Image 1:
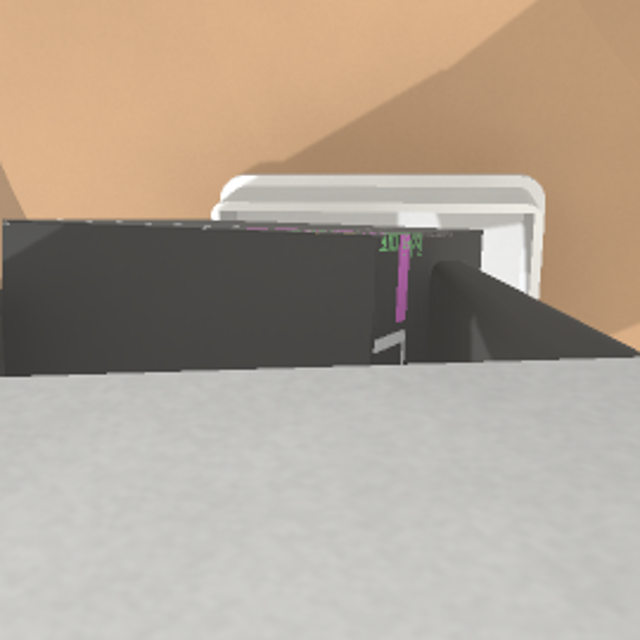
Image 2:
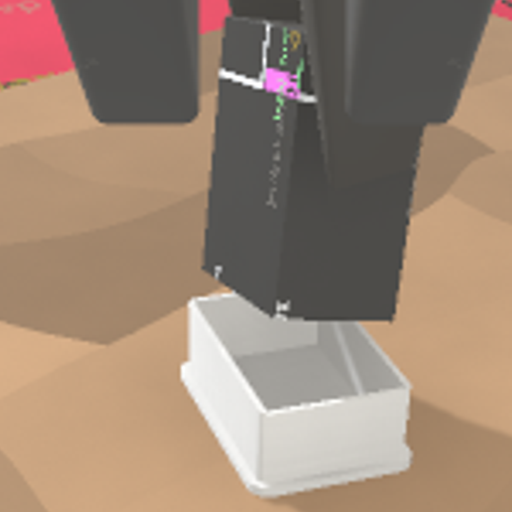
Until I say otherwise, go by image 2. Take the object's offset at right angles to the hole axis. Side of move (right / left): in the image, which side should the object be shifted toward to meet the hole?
Right
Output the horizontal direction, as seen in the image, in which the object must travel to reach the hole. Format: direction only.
right
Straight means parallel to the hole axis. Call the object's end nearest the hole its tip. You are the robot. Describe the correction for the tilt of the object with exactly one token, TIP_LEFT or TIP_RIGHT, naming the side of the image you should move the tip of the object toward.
TIP_RIGHT
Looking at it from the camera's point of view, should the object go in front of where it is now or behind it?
front
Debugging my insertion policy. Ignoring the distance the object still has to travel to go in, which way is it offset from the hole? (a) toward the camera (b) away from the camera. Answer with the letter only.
b
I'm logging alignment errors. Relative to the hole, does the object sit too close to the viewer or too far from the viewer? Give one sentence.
It sits too far from the viewer.
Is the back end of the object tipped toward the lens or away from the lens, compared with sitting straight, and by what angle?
Away from the lens, 16.0°
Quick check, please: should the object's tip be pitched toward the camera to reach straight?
No
